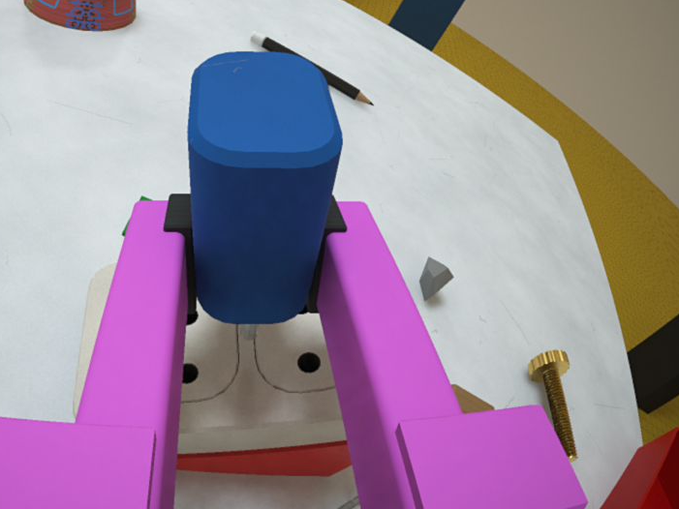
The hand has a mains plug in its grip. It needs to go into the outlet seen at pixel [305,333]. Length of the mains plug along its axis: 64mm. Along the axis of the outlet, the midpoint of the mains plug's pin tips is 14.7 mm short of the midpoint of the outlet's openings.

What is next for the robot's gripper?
Swing the mains plug's tail end 8° to the left, pivoting on its leading end. Shift the mains plug 15.1 mm to the right and 2.2 mm nearer to the camera. Then guide it straight in.

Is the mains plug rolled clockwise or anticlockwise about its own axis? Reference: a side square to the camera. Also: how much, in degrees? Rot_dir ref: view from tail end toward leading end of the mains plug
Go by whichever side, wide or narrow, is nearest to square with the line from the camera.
anticlockwise, 6°

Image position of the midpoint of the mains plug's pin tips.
(247, 302)

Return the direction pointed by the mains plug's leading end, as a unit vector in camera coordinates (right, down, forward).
[0.00, 0.64, 0.77]

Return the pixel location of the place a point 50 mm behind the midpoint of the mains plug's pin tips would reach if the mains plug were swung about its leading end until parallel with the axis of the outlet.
(223, 158)

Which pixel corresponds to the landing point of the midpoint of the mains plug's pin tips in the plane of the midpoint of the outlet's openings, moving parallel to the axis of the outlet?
(251, 330)
